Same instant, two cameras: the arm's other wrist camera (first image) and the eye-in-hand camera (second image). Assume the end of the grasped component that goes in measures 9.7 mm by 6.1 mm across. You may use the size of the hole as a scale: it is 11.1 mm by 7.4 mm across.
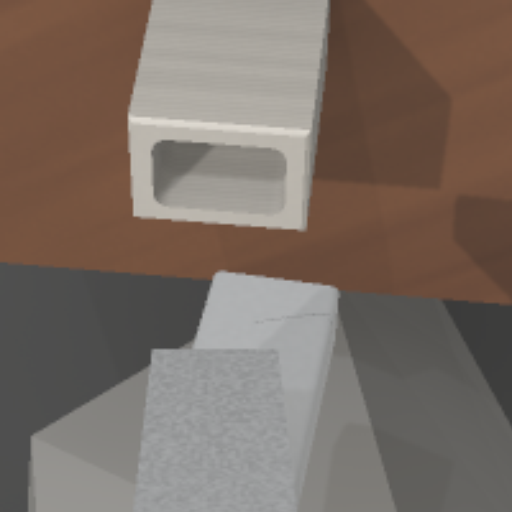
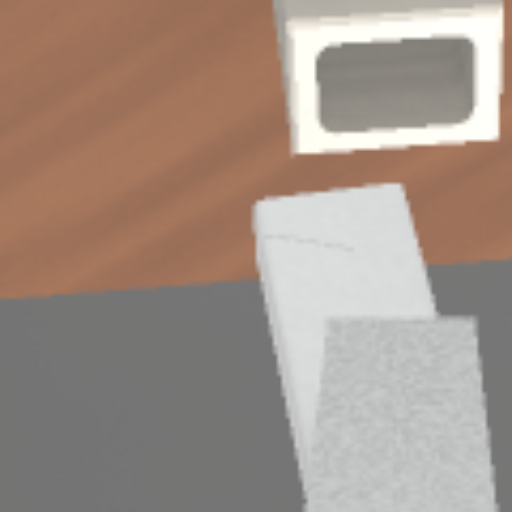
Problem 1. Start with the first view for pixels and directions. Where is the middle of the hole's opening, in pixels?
(218, 178)
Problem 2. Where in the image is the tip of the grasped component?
(274, 308)
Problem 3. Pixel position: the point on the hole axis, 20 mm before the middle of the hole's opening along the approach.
(188, 359)
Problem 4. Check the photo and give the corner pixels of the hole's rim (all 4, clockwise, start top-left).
(150, 138), (287, 149), (284, 216), (153, 205)
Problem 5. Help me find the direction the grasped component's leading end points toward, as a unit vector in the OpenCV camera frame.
[0.19, -0.74, 0.65]
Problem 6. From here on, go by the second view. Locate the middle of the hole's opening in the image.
(396, 85)
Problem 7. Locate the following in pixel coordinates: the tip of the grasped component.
(329, 225)
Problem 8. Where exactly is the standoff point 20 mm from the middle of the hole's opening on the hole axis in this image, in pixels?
(432, 272)
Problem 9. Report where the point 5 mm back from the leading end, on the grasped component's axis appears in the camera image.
(342, 281)
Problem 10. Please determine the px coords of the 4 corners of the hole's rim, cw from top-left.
(315, 45), (476, 34), (474, 123), (318, 134)
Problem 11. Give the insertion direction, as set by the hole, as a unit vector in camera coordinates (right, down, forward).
[-0.12, -0.74, 0.66]
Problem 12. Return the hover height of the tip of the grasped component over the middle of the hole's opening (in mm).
14.2
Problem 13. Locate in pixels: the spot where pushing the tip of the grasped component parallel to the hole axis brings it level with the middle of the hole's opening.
(310, 94)
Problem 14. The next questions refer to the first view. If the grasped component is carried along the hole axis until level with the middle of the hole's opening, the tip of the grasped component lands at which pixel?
(291, 181)
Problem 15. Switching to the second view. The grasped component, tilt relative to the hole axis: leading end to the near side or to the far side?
near side
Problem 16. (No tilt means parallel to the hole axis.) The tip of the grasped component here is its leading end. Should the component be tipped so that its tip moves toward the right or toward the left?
Its tip should move toward the right.
